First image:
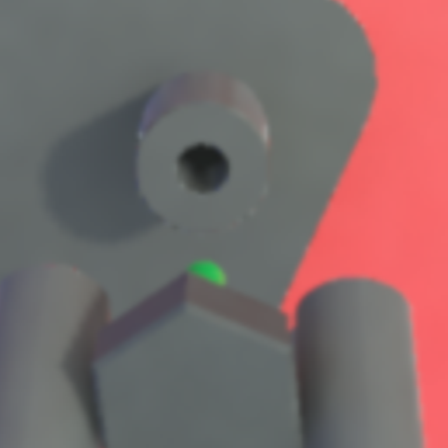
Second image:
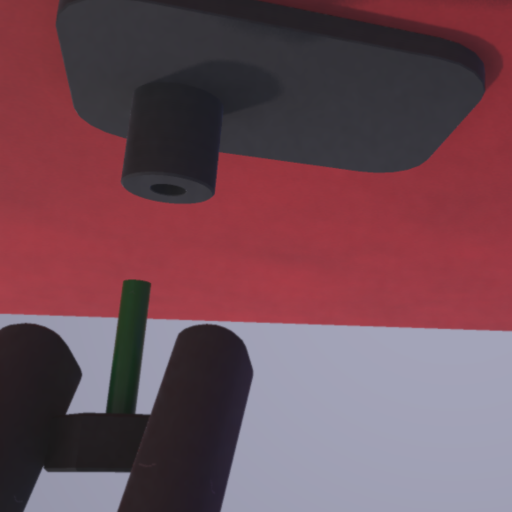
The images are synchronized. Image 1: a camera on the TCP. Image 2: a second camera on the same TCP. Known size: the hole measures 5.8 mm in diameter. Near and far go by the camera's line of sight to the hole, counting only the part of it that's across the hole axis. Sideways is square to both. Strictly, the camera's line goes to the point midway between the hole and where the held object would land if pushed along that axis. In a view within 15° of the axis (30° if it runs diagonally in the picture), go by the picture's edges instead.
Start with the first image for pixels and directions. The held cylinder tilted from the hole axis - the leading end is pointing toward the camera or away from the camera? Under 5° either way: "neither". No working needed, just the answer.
neither

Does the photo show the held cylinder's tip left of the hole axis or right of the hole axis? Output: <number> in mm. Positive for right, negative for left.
1

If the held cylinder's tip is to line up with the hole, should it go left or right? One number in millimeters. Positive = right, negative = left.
-1

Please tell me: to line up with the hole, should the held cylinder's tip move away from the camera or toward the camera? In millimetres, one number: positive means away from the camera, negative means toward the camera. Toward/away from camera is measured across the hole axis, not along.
-6

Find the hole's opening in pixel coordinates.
[202, 168]

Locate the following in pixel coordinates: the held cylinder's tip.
[203, 281]

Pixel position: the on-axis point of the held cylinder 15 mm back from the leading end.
[200, 343]

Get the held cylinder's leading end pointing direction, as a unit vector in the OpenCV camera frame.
[0.04, -0.24, 0.97]

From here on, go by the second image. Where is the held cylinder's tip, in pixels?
[137, 282]

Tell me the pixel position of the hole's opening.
[168, 190]

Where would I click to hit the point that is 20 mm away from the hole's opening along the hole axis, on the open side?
[154, 305]

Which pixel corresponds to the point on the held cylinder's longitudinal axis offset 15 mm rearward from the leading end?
[124, 379]

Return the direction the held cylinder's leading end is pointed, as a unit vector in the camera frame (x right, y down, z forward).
[0.00, -0.95, 0.30]

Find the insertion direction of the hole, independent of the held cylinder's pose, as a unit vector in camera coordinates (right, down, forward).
[0.01, -0.96, 0.29]

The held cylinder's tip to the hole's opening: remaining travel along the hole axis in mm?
18 mm

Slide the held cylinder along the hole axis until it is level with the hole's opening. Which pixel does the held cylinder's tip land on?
[150, 176]

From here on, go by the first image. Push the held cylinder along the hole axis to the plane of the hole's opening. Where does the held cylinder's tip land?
[205, 224]

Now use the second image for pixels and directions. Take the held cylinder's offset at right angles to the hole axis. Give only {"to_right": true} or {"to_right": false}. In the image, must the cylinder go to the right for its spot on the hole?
{"to_right": true}

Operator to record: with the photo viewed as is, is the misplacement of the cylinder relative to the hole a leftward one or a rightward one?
Leftward
